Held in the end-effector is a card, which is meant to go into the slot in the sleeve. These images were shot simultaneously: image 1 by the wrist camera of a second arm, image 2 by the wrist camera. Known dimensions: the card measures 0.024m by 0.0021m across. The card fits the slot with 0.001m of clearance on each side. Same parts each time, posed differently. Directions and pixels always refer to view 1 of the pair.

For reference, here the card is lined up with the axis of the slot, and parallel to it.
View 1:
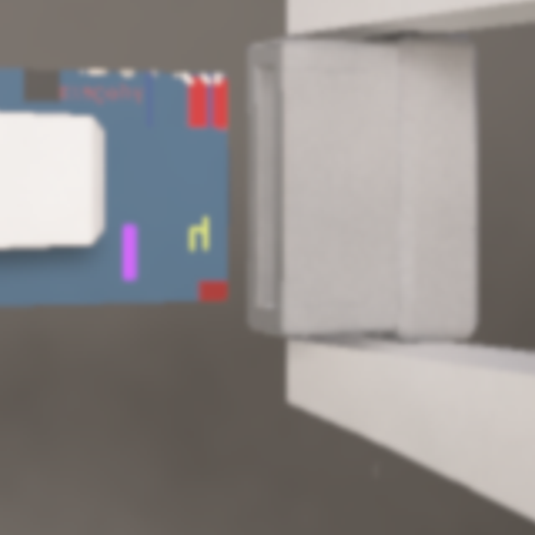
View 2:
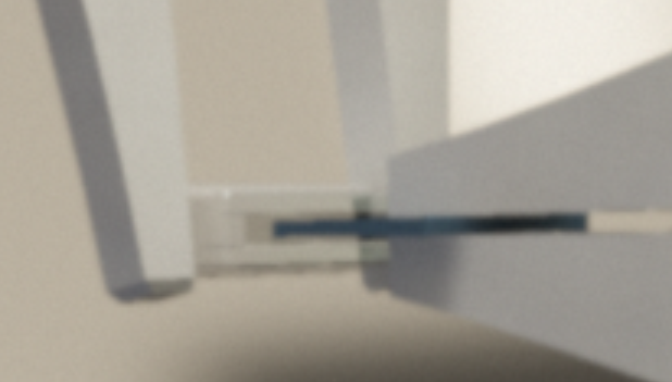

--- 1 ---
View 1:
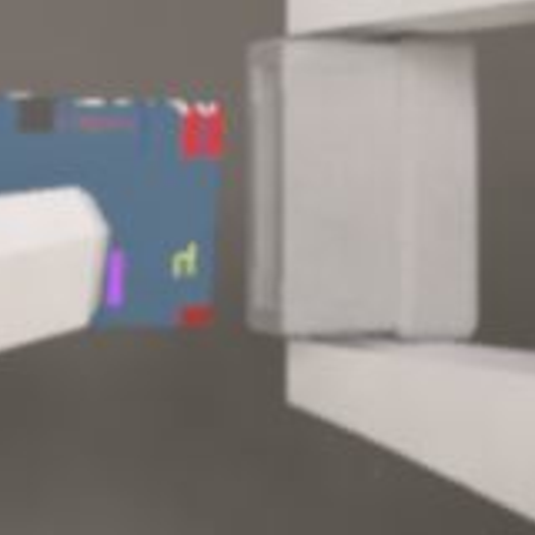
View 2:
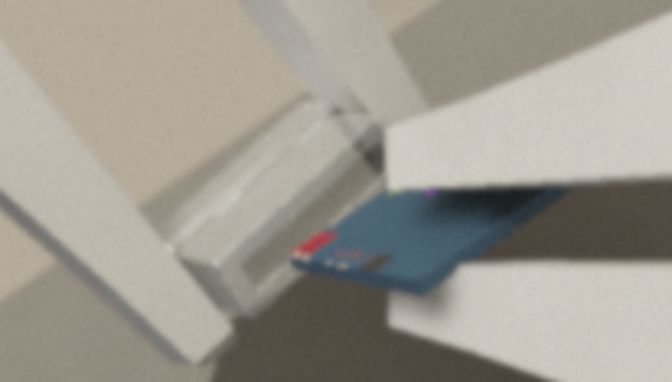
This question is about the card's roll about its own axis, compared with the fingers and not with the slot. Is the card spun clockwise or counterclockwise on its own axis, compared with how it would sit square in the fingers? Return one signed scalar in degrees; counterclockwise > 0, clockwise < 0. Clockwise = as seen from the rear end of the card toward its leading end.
30
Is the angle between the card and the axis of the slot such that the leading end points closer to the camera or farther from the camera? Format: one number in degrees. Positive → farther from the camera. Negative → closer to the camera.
0
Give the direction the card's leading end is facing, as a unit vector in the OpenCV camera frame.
[0.95, 0.01, 0.30]

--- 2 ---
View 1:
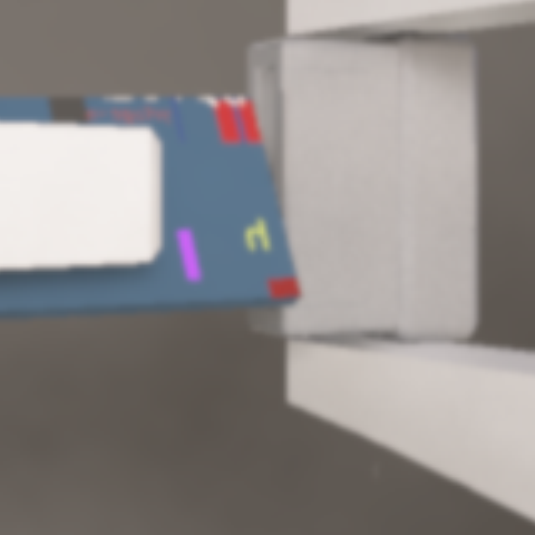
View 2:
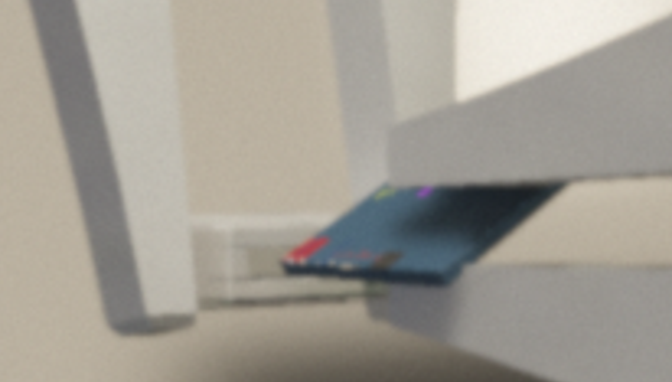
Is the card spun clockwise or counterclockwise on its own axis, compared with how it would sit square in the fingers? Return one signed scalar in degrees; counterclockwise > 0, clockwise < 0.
31
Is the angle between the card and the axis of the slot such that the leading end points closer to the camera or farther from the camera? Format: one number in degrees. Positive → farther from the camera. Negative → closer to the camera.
-2
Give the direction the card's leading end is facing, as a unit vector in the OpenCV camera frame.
[0.96, -0.02, 0.27]
